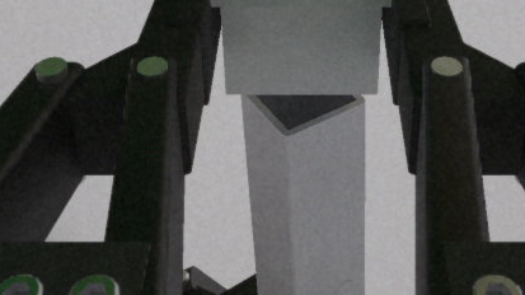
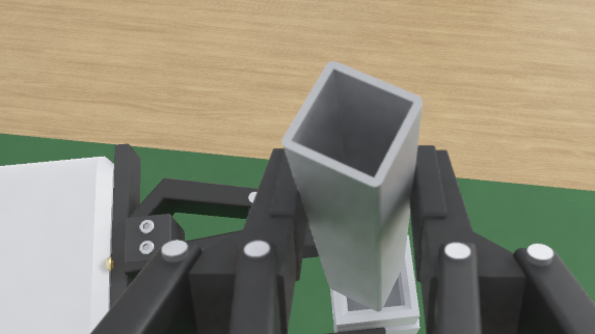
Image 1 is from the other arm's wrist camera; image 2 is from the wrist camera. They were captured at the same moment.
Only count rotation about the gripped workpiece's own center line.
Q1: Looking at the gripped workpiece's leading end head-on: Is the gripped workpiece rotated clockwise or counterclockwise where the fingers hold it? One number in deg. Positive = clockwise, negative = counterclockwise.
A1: -26
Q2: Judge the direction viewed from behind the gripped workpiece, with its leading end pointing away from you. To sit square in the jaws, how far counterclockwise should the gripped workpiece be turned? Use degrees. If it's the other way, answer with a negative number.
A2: +26
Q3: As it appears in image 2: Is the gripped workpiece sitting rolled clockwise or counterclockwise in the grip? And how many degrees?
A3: 26° clockwise
